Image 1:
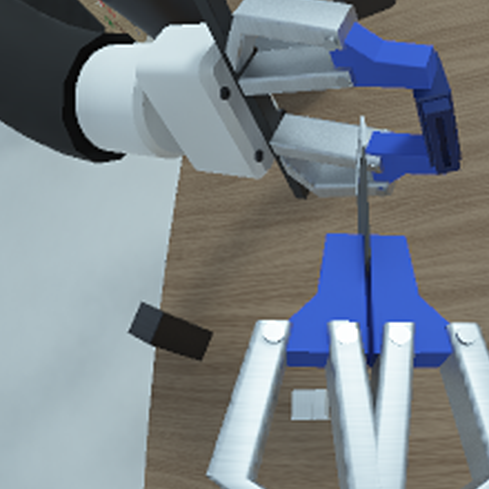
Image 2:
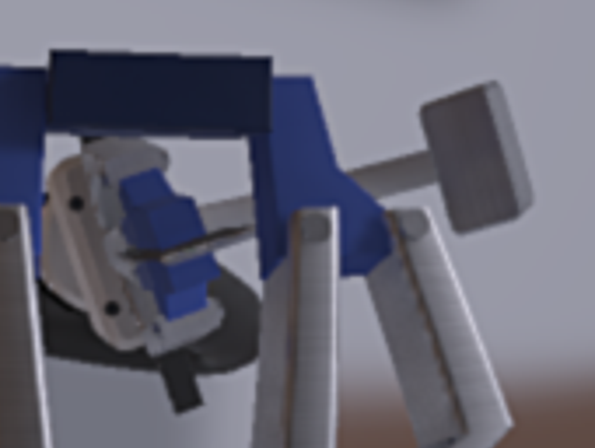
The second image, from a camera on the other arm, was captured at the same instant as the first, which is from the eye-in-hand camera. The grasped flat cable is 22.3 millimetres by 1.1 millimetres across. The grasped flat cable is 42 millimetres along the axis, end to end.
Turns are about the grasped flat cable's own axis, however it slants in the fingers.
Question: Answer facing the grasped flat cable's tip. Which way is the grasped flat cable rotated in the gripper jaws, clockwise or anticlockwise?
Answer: clockwise
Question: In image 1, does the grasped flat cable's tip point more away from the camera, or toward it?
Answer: away
